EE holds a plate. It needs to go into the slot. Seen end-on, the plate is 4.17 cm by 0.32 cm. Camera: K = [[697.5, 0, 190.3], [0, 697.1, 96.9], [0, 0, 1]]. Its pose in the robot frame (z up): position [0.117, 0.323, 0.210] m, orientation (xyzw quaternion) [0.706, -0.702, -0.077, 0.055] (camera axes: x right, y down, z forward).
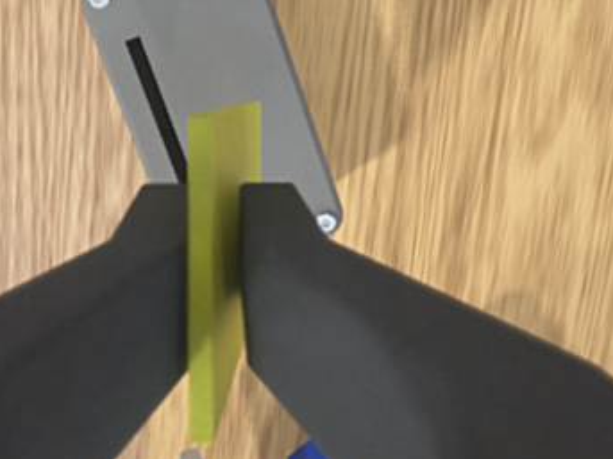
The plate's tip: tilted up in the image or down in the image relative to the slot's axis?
Down
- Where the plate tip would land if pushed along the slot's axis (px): (248, 161)
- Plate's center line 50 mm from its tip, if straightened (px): (273, 301)

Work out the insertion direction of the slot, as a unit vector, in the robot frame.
[0.00, 0.00, -1.00]

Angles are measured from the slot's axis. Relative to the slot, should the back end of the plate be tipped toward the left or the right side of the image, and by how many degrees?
Toward the right side, 9 degrees

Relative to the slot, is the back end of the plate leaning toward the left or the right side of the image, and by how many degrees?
Toward the left side, 9 degrees

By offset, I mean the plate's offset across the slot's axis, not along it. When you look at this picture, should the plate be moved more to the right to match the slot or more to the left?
left

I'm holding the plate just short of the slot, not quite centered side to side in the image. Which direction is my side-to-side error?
Rightward.

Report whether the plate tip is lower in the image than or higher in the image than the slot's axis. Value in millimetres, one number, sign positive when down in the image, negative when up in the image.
11.8

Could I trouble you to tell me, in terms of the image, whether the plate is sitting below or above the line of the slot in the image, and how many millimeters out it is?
Below, 11.8 mm

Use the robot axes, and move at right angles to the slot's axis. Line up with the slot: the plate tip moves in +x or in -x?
+x
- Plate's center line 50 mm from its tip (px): (220, 247)
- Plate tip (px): (254, 194)
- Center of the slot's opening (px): (161, 116)

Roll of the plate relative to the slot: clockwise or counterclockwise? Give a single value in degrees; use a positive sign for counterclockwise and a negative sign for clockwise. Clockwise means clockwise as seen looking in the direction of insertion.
-19

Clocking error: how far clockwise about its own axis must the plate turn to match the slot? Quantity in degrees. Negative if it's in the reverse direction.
-19
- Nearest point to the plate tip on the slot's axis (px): (152, 142)

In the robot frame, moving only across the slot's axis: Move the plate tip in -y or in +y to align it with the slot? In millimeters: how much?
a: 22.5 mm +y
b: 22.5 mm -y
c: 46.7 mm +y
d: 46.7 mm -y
a
